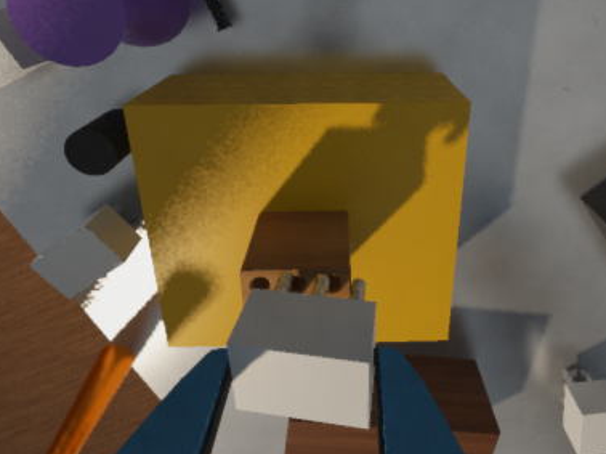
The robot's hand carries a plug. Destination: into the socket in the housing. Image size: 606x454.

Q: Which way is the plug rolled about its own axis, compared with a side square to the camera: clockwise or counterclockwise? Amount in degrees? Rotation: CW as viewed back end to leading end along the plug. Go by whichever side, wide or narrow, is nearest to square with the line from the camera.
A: Counterclockwise, 13°

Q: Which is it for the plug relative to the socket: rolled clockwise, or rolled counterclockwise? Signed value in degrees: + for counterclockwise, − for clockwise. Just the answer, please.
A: 0

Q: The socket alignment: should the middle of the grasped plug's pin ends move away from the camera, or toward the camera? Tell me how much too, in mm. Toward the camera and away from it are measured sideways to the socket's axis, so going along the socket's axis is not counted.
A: Away, 7.0 mm

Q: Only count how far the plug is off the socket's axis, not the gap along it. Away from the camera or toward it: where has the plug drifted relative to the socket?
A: Toward it

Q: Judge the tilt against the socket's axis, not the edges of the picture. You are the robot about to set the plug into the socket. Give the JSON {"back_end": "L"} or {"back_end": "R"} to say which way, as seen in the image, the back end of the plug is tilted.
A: {"back_end": "L"}

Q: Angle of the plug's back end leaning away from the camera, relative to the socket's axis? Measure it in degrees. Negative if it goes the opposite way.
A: 3

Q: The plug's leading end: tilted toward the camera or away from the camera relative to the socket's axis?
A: Toward
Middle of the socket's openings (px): [296, 299]
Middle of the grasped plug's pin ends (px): [323, 294]
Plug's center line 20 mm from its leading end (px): [308, 349]
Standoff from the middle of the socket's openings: 4.4 mm
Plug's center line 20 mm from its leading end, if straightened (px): [320, 348]
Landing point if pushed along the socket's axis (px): [323, 284]
